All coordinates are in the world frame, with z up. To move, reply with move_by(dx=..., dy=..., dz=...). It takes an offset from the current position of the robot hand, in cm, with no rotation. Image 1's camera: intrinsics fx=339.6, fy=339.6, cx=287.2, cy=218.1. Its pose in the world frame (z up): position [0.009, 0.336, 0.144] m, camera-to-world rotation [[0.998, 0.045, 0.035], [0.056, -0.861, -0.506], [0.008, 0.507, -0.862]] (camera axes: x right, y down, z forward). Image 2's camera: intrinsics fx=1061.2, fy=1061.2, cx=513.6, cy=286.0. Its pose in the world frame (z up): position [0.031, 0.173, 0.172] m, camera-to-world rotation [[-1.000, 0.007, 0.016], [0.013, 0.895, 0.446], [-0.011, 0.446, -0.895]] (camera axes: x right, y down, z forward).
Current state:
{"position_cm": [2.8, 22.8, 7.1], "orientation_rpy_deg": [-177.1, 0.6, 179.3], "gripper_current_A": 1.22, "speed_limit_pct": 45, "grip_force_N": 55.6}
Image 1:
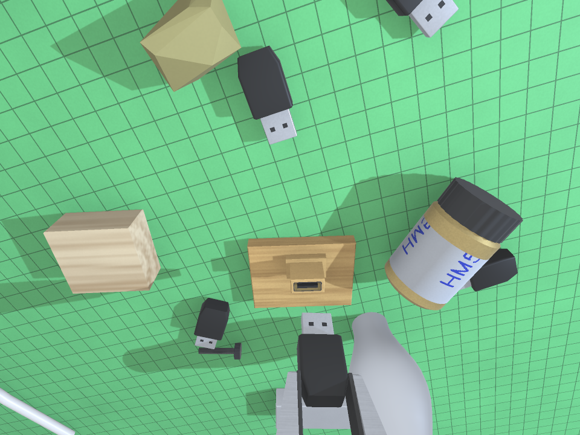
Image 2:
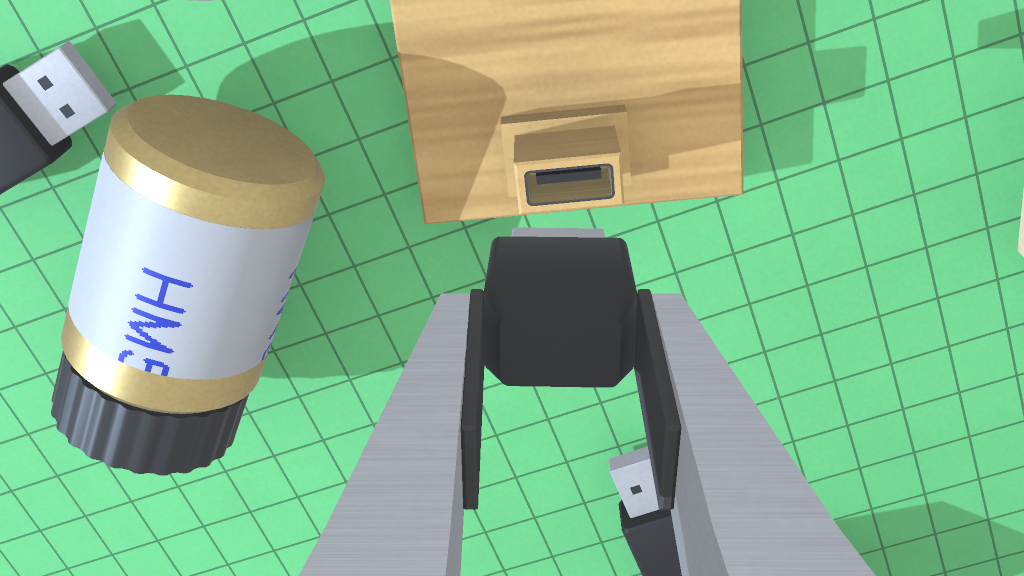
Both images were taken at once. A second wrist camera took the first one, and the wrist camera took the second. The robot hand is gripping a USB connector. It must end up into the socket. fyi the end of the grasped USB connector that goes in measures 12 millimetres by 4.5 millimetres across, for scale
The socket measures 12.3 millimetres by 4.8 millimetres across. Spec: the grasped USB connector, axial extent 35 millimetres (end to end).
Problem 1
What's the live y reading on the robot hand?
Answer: 22.8

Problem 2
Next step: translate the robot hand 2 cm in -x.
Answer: move_by(dx=-2.0, dy=0.0, dz=0.0)

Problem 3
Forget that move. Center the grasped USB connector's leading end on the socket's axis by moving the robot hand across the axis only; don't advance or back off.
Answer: move_by(dx=-0.2, dy=-0.1, dz=0.0)
